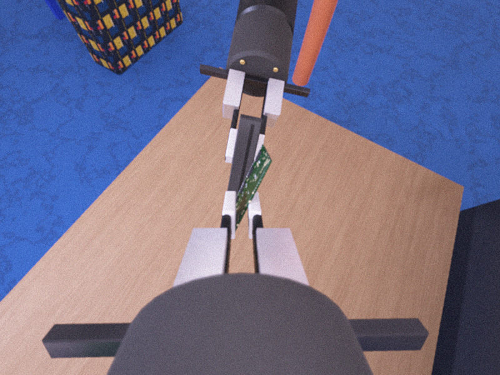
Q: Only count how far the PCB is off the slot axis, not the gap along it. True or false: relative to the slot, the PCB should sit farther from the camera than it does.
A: False
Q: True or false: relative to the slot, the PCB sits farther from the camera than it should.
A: True
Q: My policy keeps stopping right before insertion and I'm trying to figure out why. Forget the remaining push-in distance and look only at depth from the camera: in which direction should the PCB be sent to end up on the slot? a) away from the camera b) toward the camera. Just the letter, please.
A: b
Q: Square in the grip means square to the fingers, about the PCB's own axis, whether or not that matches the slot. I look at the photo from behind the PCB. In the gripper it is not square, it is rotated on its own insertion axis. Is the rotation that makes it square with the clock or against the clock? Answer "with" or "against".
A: against
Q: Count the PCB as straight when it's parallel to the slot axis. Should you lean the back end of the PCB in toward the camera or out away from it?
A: away
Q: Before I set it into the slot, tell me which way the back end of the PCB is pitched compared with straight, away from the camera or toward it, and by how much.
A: Toward the camera by 7°
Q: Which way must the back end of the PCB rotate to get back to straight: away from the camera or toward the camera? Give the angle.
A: Away from the camera, 7°
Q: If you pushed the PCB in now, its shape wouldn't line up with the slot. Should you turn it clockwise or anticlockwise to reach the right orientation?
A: Turn it anticlockwise.
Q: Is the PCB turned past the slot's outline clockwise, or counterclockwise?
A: clockwise
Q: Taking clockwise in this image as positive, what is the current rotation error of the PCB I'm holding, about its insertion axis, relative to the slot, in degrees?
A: +14°
